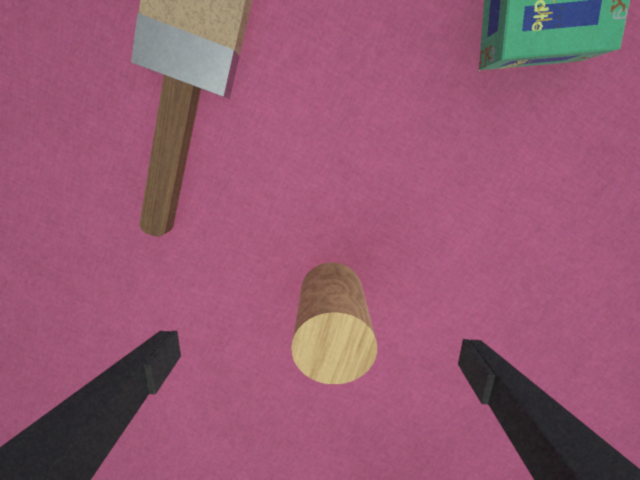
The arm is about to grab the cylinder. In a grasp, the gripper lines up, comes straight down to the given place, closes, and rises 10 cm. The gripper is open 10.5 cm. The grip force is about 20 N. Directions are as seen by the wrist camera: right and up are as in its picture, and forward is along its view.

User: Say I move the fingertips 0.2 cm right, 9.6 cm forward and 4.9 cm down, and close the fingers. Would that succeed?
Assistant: No.
